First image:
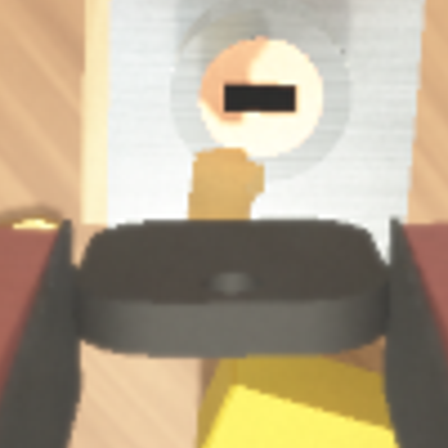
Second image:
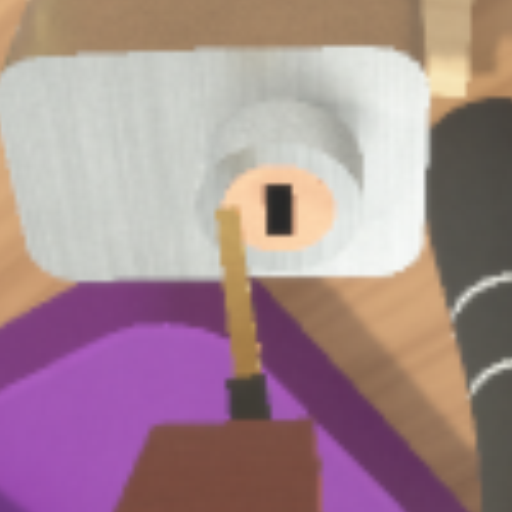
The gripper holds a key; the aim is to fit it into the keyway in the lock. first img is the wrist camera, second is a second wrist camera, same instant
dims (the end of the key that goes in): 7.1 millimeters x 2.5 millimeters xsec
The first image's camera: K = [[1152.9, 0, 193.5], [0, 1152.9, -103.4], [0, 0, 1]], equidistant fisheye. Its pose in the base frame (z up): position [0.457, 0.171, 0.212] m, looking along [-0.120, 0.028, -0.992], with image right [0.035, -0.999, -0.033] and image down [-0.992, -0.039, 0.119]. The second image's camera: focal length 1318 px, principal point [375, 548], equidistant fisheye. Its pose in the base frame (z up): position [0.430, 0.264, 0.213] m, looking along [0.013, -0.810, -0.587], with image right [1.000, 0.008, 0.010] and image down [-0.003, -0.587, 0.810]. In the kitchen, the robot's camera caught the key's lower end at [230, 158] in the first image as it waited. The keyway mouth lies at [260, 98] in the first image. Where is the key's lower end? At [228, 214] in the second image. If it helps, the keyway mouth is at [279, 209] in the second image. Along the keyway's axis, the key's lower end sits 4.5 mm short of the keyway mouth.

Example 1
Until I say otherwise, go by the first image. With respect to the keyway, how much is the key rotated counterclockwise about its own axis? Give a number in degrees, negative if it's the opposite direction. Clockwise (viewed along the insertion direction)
3
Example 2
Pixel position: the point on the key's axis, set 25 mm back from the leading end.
[230, 218]
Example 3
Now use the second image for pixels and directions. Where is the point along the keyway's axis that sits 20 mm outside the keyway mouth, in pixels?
[271, 329]
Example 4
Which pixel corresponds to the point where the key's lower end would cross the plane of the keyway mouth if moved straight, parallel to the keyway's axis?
[231, 190]
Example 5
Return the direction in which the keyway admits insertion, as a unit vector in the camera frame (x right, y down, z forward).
[-0.01, -0.81, 0.59]
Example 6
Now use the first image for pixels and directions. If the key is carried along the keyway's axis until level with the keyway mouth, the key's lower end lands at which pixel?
[230, 144]
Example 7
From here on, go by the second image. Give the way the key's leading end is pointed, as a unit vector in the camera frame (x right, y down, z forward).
[-0.15, -0.80, 0.58]
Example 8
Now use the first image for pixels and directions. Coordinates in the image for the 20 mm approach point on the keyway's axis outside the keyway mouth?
[266, 162]
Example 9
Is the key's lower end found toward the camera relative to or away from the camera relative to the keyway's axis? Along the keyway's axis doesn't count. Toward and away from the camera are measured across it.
Away
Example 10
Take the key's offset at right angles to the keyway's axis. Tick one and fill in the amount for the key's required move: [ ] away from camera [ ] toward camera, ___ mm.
Toward camera, 5.1 mm
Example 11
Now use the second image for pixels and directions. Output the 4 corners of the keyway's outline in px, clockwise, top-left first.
[263, 183], [292, 182], [295, 235], [266, 235]
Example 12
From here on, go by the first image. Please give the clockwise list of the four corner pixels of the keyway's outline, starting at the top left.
[224, 81], [298, 84], [297, 114], [223, 111]
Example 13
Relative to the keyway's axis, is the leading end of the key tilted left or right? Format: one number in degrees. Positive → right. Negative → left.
-1
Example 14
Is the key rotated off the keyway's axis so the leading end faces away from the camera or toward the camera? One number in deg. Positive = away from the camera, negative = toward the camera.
8
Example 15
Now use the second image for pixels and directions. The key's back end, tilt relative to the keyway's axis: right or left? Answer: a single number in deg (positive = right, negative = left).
8
